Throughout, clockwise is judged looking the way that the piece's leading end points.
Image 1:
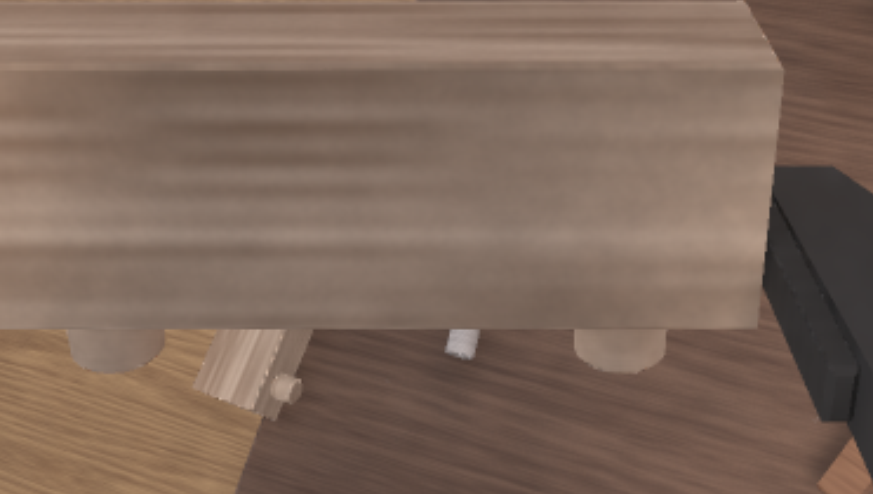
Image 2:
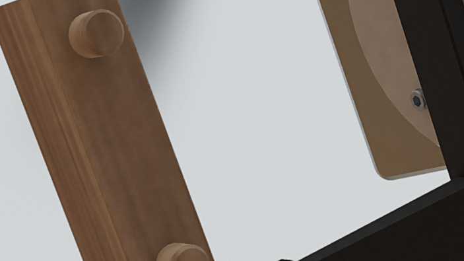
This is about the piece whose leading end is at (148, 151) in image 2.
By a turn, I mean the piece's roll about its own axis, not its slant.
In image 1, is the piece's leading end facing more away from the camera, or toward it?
away
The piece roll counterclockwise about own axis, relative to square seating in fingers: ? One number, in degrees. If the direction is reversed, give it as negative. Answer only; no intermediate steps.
-2
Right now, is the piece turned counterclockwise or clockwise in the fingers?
clockwise
